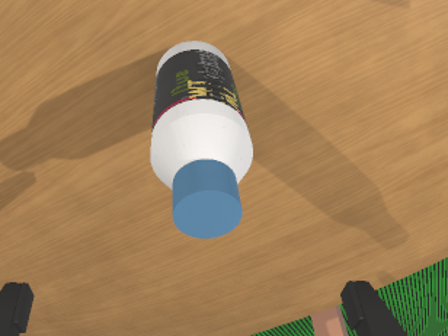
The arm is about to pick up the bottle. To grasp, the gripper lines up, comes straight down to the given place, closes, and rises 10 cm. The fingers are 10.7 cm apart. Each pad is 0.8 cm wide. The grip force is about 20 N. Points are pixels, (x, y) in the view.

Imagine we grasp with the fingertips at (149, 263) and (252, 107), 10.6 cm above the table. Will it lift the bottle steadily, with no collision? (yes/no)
yes
